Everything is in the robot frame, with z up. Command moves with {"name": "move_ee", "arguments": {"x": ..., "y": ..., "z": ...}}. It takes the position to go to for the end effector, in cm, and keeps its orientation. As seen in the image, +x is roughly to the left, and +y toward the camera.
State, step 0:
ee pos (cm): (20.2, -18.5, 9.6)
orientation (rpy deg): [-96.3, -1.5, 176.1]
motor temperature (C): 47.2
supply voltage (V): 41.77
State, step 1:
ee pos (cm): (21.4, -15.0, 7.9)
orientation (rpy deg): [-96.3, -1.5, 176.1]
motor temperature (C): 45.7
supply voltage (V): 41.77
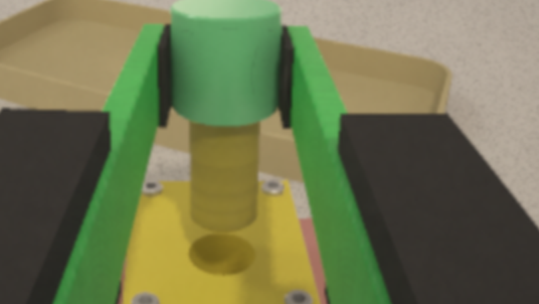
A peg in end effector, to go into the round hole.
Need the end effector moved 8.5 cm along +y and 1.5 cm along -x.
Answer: {"name": "move_ee", "arguments": {"x": 19.9, "y": -6.5, "z": 7.9}}

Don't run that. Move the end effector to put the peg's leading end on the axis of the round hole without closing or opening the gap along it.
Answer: {"name": "move_ee", "arguments": {"x": 21.4, "y": -15.0, "z": 7.9}}

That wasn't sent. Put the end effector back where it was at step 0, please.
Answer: {"name": "move_ee", "arguments": {"x": 20.2, "y": -18.5, "z": 9.6}}
